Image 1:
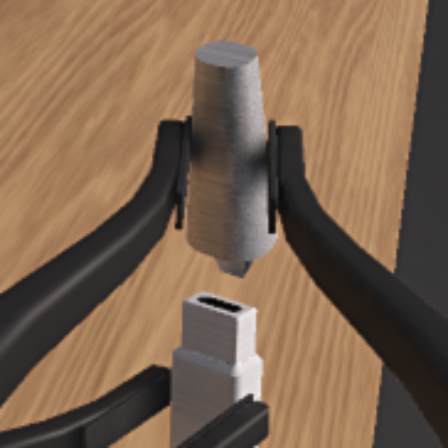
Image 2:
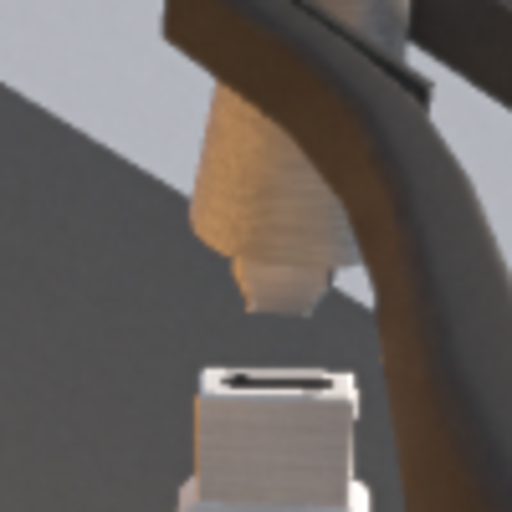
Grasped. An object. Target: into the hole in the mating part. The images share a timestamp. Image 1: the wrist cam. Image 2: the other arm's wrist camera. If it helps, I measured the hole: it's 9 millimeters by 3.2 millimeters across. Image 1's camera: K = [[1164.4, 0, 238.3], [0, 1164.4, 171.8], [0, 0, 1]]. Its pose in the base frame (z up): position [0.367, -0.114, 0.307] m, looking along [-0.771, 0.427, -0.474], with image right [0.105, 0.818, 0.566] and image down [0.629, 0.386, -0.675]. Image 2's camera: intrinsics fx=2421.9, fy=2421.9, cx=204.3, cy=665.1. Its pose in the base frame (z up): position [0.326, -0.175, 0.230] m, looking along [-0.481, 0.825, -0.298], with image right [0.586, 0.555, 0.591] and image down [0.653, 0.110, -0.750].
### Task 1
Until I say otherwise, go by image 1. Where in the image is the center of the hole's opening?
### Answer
(219, 304)
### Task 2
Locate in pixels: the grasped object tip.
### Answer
(232, 272)
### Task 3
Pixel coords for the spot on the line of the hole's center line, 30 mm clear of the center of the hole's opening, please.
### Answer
(227, 137)
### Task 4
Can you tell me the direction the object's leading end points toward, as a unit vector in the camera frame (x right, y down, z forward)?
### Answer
[0.02, 0.84, 0.54]
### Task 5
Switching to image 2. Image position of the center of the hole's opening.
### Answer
(277, 382)
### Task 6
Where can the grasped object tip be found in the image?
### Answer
(279, 308)
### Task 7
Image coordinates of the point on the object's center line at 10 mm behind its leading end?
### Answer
(295, 195)
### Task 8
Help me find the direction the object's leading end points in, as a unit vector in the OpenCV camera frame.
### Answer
[-0.09, 0.75, 0.65]
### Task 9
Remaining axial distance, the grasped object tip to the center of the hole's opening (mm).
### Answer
4.8 mm
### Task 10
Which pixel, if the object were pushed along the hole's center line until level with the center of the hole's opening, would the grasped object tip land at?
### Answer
(278, 367)
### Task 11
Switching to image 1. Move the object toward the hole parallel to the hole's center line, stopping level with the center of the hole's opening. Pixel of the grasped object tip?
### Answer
(231, 297)
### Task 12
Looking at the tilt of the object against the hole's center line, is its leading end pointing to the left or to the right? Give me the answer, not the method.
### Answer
Right
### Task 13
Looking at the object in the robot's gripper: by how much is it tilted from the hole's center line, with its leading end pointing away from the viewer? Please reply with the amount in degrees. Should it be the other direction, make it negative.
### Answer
+15
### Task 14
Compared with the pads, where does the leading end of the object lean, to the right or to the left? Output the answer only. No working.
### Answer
Right
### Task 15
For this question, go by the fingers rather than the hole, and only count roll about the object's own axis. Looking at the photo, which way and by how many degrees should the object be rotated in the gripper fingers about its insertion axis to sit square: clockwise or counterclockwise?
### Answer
counterclockwise, 29°
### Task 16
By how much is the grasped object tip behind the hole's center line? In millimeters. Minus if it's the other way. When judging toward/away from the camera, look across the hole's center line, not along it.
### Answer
+2.9
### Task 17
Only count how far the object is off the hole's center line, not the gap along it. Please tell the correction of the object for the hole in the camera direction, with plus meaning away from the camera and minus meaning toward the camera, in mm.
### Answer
-2.9 mm
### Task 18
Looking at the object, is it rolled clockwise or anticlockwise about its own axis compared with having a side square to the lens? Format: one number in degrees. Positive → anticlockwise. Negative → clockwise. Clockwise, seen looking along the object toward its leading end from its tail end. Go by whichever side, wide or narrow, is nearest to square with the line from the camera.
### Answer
-32
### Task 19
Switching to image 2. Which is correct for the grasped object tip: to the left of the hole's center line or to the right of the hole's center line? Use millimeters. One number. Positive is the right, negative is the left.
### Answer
0.0
